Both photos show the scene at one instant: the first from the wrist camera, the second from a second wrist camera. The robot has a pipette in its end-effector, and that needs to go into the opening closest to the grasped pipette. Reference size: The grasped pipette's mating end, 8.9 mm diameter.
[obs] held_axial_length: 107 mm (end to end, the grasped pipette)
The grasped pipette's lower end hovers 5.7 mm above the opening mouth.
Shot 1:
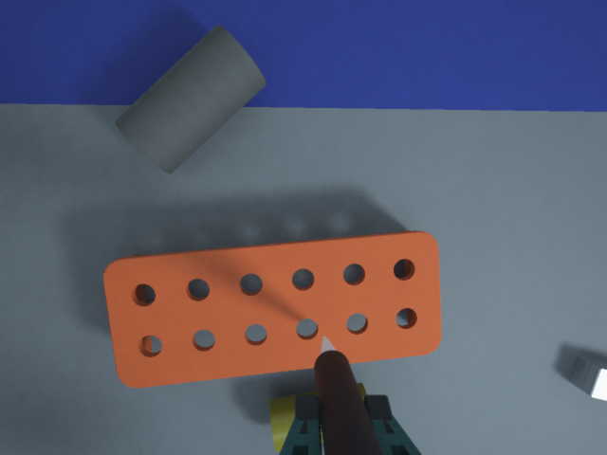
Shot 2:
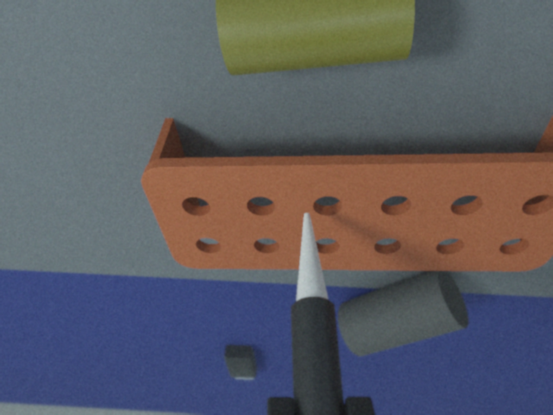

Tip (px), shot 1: [324, 338]
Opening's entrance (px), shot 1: [307, 329]
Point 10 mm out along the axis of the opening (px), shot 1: [309, 338]
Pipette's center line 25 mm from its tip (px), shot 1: [330, 361]
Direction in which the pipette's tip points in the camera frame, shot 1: [-0.02, -0.02, 1.00]
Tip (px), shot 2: [307, 214]
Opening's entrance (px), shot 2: [327, 206]
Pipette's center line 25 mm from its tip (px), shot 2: [311, 287]
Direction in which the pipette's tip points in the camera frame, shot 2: [-0.01, -0.81, 0.59]
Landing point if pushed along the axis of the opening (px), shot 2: [307, 201]
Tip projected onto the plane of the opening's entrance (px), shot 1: [322, 332]
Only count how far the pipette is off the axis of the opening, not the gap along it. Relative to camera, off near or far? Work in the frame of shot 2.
Near
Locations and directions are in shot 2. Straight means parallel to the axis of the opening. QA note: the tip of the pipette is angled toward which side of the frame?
Left
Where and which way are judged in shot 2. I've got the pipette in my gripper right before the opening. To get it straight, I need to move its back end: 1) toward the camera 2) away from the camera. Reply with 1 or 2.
1
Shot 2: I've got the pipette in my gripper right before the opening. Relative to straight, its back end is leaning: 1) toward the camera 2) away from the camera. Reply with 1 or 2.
2
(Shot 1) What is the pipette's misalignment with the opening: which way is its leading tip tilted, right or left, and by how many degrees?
Right, 2.0 degrees
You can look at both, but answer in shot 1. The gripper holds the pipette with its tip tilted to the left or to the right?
The tip is tilted to the right.
